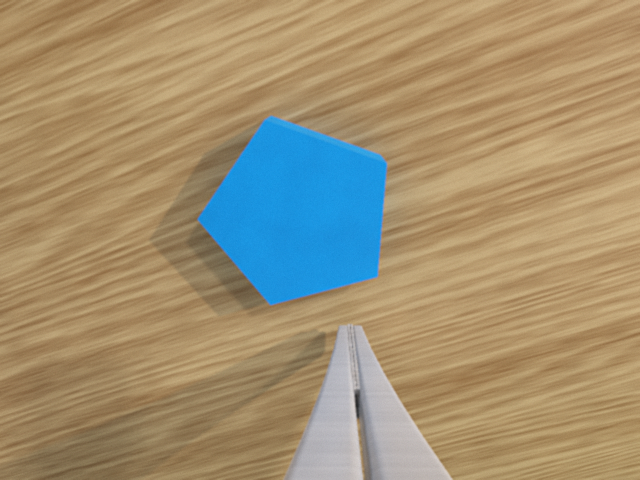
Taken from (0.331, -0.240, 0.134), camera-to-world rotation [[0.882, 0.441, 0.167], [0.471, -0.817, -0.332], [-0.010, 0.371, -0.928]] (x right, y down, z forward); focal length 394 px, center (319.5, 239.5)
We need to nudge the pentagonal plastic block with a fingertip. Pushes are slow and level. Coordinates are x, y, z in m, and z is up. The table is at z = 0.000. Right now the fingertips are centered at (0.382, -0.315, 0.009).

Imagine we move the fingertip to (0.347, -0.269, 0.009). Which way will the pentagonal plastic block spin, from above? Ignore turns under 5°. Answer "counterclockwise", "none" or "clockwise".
counterclockwise

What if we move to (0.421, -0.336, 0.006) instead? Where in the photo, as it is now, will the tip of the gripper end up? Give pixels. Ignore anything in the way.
(404, 408)
